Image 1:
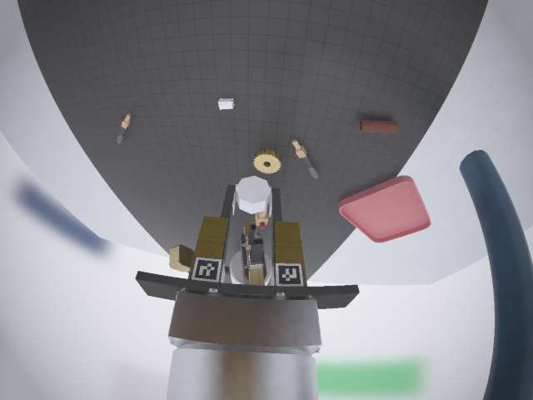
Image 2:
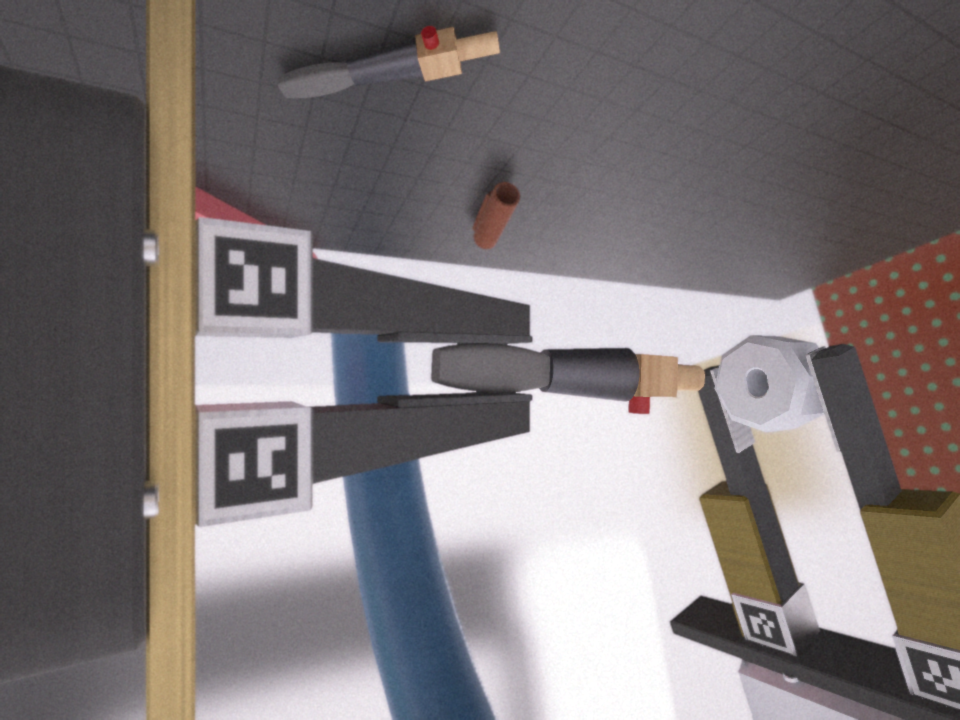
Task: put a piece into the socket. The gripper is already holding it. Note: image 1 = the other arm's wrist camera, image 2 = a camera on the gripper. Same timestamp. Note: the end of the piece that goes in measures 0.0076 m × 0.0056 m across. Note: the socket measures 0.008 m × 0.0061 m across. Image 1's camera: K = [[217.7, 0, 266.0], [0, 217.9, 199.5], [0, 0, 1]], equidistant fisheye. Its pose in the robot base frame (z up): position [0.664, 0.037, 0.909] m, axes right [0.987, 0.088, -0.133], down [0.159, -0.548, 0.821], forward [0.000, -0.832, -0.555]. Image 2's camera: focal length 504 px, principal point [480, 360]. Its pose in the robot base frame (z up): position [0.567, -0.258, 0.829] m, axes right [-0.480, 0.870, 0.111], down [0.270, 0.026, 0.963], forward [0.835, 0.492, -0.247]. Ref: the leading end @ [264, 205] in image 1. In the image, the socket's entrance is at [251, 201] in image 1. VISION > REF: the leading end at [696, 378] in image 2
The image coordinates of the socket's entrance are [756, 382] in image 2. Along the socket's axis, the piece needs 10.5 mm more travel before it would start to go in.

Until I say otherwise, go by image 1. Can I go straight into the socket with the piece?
Not yet. Swing the piece's back end 2.7° to the near side, pivoting on its leading end. Roll it 9.4° counterclockwise, as seen from its back end. Move the piece 11 mm left and 4 mm to the near side. Then guide it straight in.
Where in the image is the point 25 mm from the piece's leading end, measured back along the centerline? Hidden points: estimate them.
[261, 218]
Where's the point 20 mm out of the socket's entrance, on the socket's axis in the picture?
[251, 213]
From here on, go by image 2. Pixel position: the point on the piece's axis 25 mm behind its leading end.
[637, 375]
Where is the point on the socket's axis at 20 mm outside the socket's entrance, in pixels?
[711, 384]
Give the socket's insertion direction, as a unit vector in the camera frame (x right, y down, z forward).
[0.87, 0.00, 0.50]
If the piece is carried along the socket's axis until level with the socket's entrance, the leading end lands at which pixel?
[719, 377]
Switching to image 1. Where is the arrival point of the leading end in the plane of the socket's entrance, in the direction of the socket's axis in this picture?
[265, 199]
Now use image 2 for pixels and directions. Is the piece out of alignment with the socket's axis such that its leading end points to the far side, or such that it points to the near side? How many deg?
1.5° to the far side
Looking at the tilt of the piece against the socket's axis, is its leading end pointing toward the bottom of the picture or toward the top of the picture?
down
